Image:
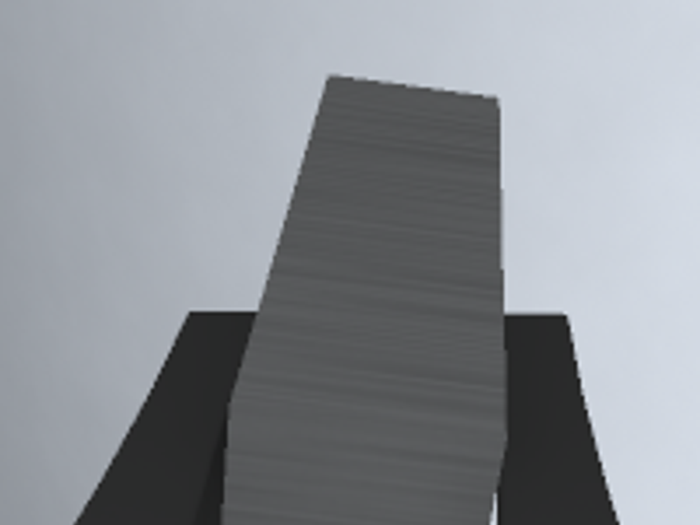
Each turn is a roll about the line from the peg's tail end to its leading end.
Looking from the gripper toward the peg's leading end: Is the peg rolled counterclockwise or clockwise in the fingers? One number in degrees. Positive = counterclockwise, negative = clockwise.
-8
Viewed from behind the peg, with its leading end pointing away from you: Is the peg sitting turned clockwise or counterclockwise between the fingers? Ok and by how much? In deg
Clockwise, 8 degrees
